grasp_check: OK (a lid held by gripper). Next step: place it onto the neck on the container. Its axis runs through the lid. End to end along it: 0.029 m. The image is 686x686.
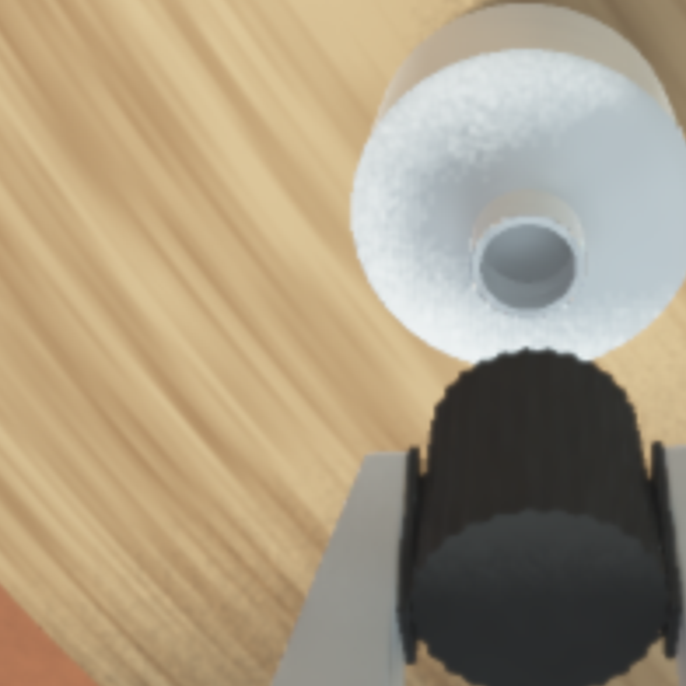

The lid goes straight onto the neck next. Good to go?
Yes. It's lined up and straight, so push it straight on.
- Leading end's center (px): (534, 435)
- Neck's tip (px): (528, 267)
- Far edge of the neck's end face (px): (529, 319)
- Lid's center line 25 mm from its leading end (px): (539, 580)
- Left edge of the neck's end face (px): (469, 268)
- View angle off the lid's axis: 31°
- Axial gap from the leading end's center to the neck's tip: 44.4 mm
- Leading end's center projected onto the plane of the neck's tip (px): (529, 268)
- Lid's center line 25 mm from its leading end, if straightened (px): (538, 580)
